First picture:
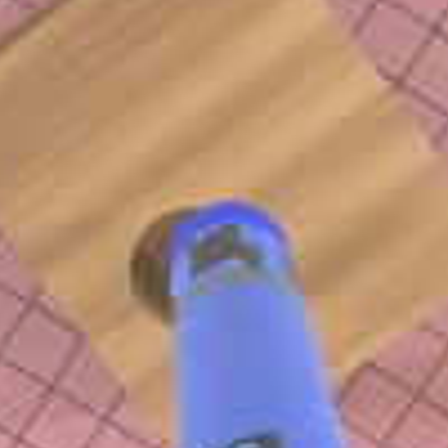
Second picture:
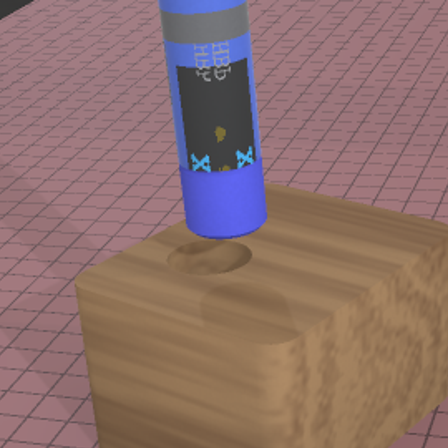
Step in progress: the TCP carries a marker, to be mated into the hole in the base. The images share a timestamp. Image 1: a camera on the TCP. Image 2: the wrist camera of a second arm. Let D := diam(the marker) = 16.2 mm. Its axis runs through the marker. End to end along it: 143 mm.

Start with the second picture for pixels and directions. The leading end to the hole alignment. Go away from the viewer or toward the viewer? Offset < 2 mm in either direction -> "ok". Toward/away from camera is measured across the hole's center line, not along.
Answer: away

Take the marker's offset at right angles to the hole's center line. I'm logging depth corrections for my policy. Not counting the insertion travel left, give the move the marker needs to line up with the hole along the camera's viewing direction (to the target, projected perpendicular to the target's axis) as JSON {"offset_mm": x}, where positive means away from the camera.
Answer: {"offset_mm": 3.8}

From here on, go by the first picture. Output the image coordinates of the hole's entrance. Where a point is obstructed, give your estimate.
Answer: (193, 270)

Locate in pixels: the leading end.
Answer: (229, 259)

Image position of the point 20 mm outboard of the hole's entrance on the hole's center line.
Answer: (198, 302)

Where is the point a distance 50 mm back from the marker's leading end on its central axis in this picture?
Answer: (247, 362)

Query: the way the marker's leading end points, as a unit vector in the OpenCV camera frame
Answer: [0.02, -0.35, 0.94]

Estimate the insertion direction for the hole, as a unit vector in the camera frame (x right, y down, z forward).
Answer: [0.02, -0.33, 0.95]

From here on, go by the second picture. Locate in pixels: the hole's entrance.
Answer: (209, 256)

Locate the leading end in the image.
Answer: (227, 224)

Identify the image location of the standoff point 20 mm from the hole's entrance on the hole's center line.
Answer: (201, 164)

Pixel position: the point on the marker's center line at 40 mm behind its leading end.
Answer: (205, 23)

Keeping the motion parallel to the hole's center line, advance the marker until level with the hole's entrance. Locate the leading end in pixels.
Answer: (230, 263)

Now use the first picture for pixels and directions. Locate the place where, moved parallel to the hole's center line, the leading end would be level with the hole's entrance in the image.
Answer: (227, 246)

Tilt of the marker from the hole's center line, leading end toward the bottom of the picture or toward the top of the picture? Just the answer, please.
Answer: up

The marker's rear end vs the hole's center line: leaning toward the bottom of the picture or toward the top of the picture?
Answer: down

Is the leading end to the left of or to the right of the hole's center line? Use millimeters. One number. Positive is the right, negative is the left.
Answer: +4.5
